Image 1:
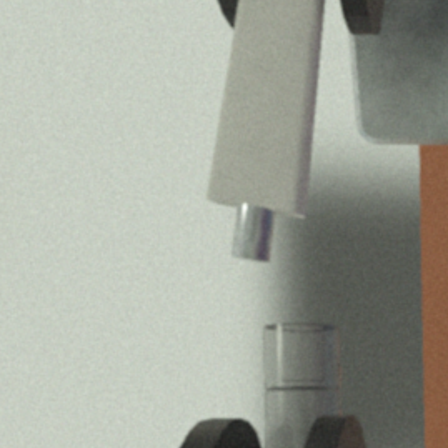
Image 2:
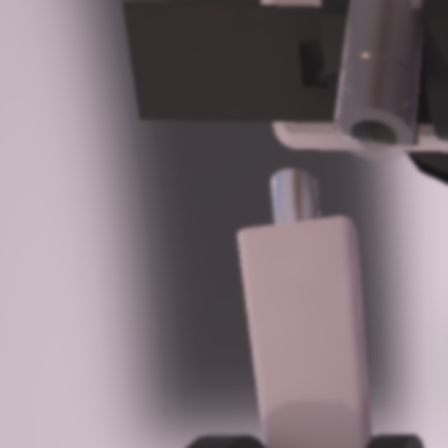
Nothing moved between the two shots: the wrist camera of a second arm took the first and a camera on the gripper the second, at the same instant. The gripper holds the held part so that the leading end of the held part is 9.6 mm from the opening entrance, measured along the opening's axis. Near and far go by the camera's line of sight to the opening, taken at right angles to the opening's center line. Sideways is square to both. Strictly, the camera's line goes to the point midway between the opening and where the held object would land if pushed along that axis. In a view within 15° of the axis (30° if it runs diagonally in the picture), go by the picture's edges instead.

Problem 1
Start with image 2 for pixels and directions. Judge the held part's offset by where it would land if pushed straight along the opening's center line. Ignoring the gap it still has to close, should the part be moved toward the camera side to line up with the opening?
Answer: No
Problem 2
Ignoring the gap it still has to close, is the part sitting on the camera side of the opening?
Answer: Yes
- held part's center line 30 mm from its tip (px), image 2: (318, 433)
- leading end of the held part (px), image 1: (250, 259)
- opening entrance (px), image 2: (374, 135)
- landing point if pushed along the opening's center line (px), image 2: (303, 113)
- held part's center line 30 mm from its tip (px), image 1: (279, 28)
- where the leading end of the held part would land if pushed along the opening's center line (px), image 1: (251, 332)
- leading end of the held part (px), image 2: (293, 180)
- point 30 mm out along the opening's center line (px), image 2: (350, 357)
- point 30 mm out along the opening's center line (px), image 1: (297, 95)
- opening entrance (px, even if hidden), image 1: (301, 327)
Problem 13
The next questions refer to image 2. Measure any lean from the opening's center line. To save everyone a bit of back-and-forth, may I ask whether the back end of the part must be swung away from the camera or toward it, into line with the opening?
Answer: Toward
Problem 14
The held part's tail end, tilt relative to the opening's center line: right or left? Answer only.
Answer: right
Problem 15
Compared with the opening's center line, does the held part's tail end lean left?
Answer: no
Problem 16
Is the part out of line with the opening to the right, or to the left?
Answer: left
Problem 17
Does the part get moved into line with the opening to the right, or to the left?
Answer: right
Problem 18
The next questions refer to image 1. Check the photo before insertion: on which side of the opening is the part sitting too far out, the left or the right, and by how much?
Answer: The left, 6.1 mm
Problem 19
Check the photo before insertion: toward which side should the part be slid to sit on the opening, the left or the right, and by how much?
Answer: The right, 6.1 mm
